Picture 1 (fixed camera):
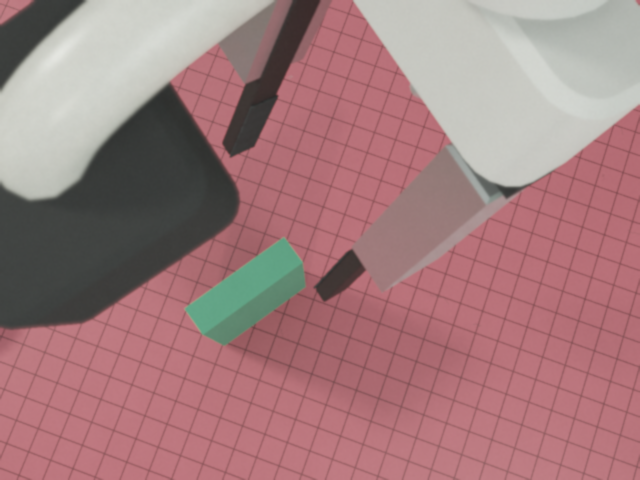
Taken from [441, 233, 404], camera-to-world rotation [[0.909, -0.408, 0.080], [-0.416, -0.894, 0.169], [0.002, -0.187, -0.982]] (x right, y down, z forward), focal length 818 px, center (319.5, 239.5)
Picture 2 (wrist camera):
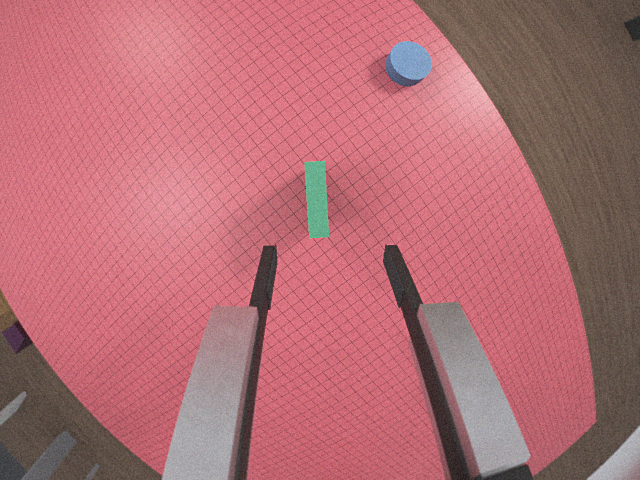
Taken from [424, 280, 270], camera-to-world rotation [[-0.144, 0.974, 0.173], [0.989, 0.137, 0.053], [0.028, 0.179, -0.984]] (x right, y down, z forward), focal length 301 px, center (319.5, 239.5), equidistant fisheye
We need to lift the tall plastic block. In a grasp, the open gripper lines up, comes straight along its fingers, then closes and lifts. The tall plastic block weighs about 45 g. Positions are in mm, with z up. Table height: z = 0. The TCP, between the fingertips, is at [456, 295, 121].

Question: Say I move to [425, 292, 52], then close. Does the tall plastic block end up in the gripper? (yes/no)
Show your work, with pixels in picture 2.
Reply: Open fingertips: [288, 190] and [364, 190]
Their height above the table: 52 mm
Way in: clear.
The fingers overlap it by 28 mm from their tips.
Width at the pads: 16 mm
Once gripped, the pads press on it head-on.
Weight: about 45 g
Center of mass: [315, 197]
The pads can hold that.
Answer: yes

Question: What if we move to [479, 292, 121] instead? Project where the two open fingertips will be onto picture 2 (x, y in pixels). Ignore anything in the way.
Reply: [267, 294] and [370, 294]

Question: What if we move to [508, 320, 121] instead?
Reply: [311, 348] and [405, 345]
